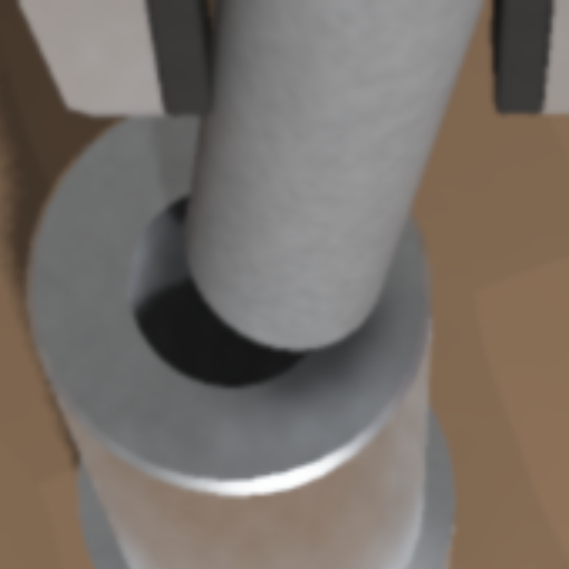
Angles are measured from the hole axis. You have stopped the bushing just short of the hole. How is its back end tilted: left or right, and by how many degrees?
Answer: Right, 11°
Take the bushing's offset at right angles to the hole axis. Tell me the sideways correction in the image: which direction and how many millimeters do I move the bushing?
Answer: Left, 2.9 mm
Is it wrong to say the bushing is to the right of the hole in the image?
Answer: No
